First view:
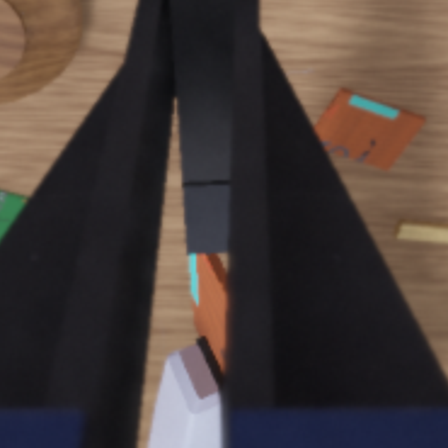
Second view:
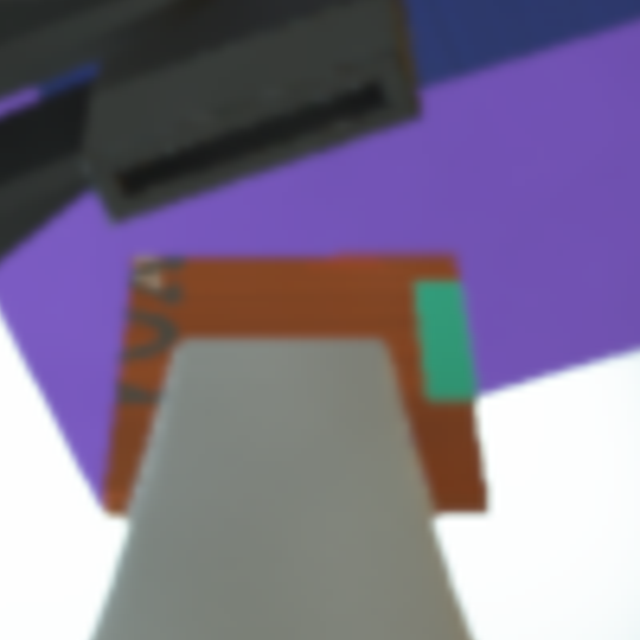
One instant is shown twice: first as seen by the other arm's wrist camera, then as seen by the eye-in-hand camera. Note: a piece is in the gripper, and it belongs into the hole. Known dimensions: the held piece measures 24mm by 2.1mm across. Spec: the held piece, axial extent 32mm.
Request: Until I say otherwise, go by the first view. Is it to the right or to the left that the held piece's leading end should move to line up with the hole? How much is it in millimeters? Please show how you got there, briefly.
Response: Leading end at (219, 269), hole at (209, 174)
Gap along the axis ≈ 28.2 mm
Pushed straight in, it lands at (215, 152)
Its miss has a component of 6.5 px to the right
Scale that way ≈ 6.78 px/mm
Offset = 6.5 / 6.78 = 1.0 mm
Final answer: Left, 1.0 mm
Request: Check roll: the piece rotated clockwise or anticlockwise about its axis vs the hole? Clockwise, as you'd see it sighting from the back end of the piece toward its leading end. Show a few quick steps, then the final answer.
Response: Across its leading end, its midline runs from (213, 272) to (224, 267)
Matched to the hole, that would run from (213, 270) to (225, 269)
So it's rolled about 21° clockwise
Final answer: Clockwise
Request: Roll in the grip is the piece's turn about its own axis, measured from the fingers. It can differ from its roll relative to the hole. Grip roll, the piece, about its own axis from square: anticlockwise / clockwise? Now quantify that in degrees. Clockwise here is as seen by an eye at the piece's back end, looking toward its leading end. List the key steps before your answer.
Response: Across its leading end, its midline runs from (213, 272) to (224, 267)
Square in the fingers, that would run from (213, 272) to (224, 267)
So it's rolled about 0°
Final answer: 0°
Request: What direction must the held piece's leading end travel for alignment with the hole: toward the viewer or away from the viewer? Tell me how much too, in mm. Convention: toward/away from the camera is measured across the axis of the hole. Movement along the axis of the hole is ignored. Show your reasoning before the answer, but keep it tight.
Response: The first view: leading end at (219, 269), hole at (209, 174)
The second view: leading end at (295, 266), hole at (251, 140)
Let g be the gap along the axis, d the offset away from the first view's camera, and s the offset to the right in the first view
s ≈ 1.0 mm
In the first view it looks 15.9 mm out along the axis: 0.67 g - 0.74 d = 15.9
In the second view it looks 3.5 mm across the axis (right is positive): 0.92 d - 0.39 s = 3.5
Solving: g = 28.4 mm, d = 4.2 mm
Final answer: Toward, 4.2 mm
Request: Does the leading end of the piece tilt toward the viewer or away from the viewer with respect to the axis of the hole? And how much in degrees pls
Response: 0°
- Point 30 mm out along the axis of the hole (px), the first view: (214, 297)
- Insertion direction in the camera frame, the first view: [0.01, -0.78, -0.62]
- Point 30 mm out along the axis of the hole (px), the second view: (246, 306)
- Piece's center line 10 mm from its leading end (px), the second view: (295, 331)
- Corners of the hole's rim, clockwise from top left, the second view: (114, 174), (380, 80), (390, 105), (124, 198)
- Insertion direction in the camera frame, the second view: [-0.04, -0.30, 0.95]
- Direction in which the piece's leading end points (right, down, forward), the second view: [-0.04, -0.30, 0.95]
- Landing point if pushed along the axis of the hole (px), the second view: (293, 113)
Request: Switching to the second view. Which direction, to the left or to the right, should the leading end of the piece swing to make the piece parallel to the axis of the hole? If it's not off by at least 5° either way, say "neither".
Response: neither
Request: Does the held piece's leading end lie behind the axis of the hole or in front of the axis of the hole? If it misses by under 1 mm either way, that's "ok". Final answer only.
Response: In front
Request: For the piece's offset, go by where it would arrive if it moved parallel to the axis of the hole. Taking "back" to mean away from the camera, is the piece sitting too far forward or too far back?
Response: too far forward
